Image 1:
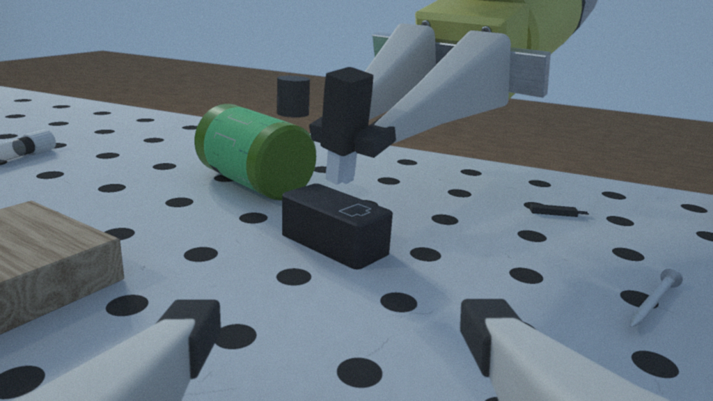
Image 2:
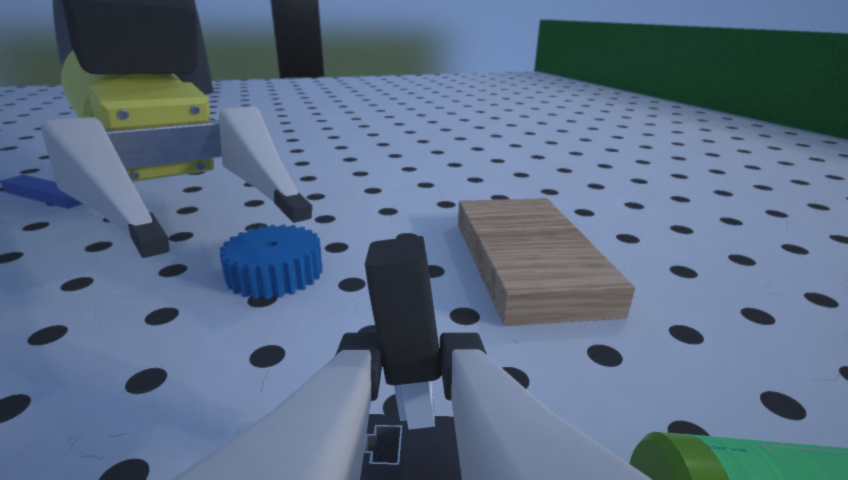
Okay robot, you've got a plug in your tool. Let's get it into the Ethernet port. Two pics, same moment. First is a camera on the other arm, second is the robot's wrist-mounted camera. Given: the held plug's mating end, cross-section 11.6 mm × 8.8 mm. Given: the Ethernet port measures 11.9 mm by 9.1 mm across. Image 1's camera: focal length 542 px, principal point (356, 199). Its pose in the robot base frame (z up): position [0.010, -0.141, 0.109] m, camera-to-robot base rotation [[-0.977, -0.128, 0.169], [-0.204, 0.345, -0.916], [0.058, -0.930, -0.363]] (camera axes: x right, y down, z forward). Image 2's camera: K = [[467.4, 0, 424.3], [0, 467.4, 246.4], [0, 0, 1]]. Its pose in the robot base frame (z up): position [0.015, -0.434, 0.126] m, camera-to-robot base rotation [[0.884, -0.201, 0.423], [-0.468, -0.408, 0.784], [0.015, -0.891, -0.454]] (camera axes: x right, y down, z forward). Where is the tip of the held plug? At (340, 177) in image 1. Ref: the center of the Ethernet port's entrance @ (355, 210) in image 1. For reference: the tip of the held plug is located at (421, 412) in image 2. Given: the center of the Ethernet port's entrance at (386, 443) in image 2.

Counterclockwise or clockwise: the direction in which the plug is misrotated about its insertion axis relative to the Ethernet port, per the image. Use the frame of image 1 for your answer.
counterclockwise

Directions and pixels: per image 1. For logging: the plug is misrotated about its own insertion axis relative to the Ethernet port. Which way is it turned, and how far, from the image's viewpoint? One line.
counterclockwise 3 degrees

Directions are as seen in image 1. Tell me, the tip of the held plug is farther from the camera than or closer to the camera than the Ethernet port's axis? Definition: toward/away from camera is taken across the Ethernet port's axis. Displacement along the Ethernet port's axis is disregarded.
farther

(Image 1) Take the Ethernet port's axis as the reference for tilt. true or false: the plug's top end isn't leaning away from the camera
true

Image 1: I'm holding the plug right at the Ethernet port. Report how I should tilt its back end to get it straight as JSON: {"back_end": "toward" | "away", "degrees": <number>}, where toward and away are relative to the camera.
{"back_end": "away", "degrees": 10}

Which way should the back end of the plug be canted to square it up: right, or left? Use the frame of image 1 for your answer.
It should be canted left.

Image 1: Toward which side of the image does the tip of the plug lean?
Left
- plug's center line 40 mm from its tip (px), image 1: (348, 89)
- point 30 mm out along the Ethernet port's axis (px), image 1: (359, 142)
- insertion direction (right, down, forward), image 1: [-0.06, 0.93, 0.36]
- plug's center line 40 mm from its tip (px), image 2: (399, 273)
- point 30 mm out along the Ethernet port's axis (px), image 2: (383, 357)
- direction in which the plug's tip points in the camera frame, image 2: [0.13, 0.93, 0.35]
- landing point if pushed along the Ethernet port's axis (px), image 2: (421, 444)
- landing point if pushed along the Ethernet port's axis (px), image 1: (338, 203)
